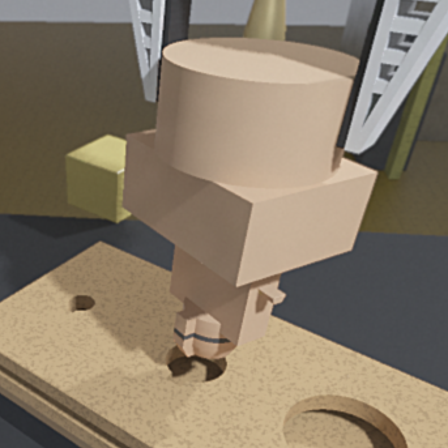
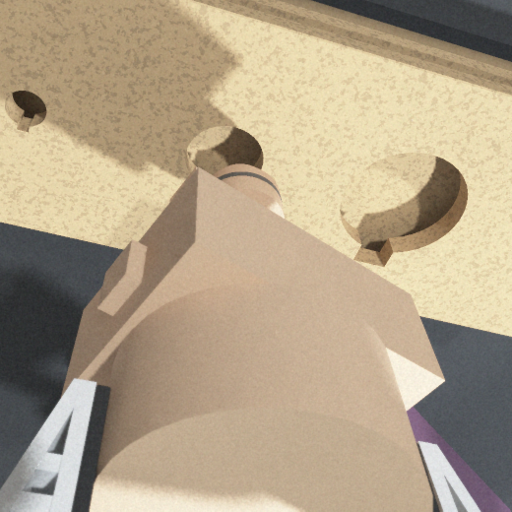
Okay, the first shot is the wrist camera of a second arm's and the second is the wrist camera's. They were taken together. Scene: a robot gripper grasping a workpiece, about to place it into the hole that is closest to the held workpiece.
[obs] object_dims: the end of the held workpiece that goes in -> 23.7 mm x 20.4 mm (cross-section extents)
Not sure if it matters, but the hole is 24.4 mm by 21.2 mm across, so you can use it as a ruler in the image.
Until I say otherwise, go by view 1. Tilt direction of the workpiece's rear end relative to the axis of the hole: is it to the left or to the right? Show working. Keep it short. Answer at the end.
Tip at (208, 344)
50 mm back along its center line: (236, 198)
If it were straight, that would be at (230, 203)
The difference has a component of 5.5 px to the right
At about 3.74 px/mm, that's 5.5 / 3.74 = 1.5 mm
Its rear end leans asin(1.5 / 50) = 2° that way, so its tip points to the left
Final answer: right
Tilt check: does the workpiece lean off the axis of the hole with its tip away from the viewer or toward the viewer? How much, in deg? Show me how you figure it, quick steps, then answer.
If it were straight, the workpiece would be seen about 50° from end-on
It's seen about 54° from end-on
Its rear end leans 54 - 50 = 4° away from the viewer, so its tip points toward the viewer
Final answer: 4° toward
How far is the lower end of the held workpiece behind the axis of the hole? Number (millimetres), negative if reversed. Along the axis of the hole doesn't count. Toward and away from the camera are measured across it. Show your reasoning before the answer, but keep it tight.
View 1: tip at (208, 344), hole at (196, 361)
View 2: tip at (239, 189), hole at (224, 159)
Let g be the gap along the axis, d the offset away from view 1's camera, and s the offset to the right in view 1
s ≈ 3.4 mm
In view 1 it looks 6.1 mm out along the axis: 0.75 g + 0.66 d - 0.01 s = 6.1
In view 2 it looks 7.7 mm out along the axis: 0.56 g - 0.81 d - 0.16 s = 7.7
Solving: g = 10.7 mm, d = -2.8 mm
Final answer: -2.8
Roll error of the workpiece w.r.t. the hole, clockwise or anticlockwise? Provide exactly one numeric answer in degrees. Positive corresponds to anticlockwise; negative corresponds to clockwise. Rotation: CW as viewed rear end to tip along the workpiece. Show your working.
Across its tip, its midline runs from (194, 332) to (224, 356)
Matched to the hole, that would run from (189, 334) to (229, 353)
So it's rolled about 19° clockwise
Final answer: -19
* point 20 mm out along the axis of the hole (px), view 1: (202, 315)
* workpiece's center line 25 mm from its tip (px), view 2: (243, 250)
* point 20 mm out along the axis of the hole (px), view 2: (224, 205)
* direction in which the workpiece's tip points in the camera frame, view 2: [-0.02, -0.50, 0.87]
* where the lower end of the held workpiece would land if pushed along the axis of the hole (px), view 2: (238, 166)
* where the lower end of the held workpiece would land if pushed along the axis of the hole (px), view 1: (205, 368)
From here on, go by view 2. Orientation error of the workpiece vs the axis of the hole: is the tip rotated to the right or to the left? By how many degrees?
1° left
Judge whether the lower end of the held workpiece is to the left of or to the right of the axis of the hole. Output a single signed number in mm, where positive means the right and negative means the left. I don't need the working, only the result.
3.9
